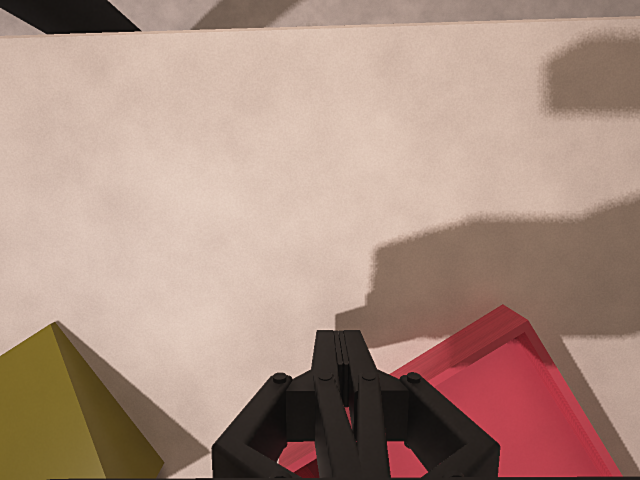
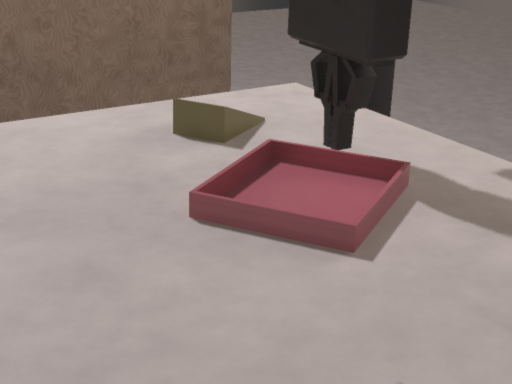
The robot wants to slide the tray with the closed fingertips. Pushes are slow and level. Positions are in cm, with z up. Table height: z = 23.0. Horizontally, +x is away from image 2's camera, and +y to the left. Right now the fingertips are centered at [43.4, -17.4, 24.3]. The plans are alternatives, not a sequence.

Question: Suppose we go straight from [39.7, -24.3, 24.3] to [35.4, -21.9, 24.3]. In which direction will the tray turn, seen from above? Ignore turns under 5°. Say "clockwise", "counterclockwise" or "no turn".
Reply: clockwise

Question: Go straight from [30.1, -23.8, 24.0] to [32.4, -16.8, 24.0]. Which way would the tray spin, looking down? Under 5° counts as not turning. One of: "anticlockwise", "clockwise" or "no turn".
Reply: no turn

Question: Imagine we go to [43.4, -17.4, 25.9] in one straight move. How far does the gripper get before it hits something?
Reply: All the way

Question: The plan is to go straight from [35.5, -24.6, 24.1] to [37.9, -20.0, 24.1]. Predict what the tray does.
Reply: It slides, and turns counterclockwise by about 20° (seen from above).

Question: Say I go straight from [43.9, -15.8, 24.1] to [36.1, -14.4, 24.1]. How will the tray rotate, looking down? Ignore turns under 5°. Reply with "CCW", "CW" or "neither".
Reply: neither

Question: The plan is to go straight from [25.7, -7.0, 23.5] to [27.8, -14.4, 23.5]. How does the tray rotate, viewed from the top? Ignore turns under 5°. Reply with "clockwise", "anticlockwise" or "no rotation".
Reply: anticlockwise

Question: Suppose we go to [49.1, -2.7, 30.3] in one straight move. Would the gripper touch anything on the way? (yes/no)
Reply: no

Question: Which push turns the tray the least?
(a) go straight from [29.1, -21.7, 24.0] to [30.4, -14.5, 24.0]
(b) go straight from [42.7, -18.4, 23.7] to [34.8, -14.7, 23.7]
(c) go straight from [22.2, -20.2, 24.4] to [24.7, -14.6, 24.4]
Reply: (b)

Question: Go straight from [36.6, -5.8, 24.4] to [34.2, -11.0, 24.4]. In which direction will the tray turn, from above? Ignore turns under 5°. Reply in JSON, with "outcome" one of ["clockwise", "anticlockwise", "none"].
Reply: {"outcome": "none"}

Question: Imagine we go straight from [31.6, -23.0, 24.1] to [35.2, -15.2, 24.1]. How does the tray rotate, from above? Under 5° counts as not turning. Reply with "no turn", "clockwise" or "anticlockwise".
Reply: anticlockwise

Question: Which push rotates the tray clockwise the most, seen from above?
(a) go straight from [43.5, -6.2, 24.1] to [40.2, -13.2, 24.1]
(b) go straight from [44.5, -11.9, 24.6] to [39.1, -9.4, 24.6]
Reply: (a)

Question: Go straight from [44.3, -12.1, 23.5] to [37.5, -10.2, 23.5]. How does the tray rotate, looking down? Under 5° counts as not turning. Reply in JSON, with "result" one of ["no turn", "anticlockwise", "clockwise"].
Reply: {"result": "anticlockwise"}

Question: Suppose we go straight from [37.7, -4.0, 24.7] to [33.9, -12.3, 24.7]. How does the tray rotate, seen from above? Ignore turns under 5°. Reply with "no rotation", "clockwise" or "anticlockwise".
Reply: no rotation

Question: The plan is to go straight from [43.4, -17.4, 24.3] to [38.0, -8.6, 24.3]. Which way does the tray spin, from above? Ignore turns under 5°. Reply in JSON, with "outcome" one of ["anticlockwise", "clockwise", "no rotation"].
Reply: {"outcome": "anticlockwise"}
